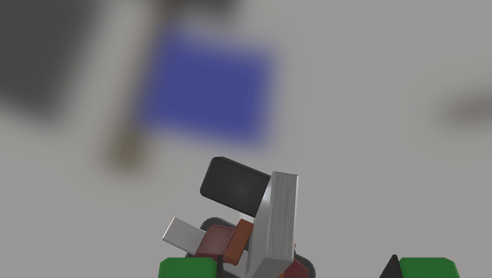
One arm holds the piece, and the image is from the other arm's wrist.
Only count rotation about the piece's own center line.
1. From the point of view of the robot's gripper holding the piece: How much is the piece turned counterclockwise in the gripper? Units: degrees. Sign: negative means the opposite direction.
-17

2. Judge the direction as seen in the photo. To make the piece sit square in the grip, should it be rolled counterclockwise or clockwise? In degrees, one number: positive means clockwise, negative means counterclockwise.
17

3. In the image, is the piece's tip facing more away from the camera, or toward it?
Toward

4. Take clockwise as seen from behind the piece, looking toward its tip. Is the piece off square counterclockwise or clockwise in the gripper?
Clockwise

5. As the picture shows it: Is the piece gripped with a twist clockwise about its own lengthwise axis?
No
